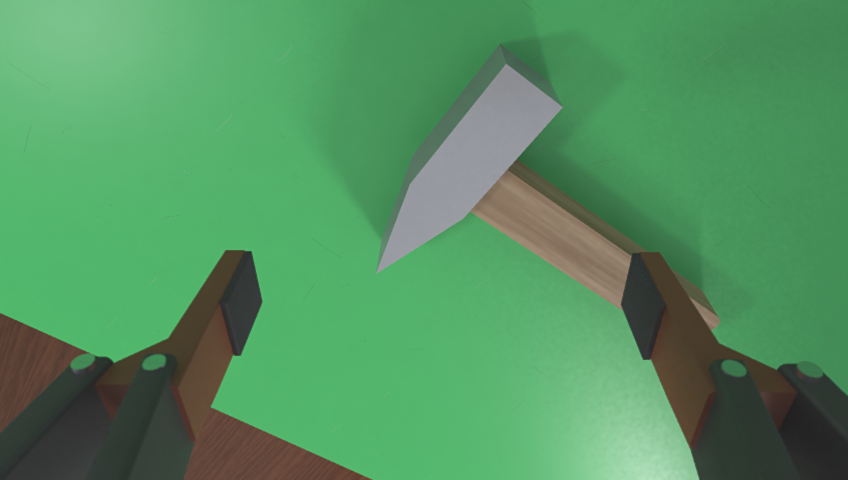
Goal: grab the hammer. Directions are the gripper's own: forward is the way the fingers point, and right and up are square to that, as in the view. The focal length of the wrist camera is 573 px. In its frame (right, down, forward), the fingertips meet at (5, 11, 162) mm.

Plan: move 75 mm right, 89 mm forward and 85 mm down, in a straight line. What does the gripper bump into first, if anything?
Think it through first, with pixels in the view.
Path of the gripper's tip: (440, 277) to (593, 306)
Height above the table: 140 mm to 51 mm
Nothing is in the way.
Answer: Nothing

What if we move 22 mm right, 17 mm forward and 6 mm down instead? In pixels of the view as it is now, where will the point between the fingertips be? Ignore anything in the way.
(510, 258)

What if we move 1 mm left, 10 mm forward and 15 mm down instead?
(436, 297)

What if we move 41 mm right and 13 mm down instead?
(581, 313)

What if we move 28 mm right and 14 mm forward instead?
(534, 250)

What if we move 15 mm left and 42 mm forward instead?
(398, 203)

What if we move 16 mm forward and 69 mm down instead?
(439, 400)

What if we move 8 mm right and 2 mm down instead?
(467, 283)

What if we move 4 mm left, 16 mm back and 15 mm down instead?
(423, 357)
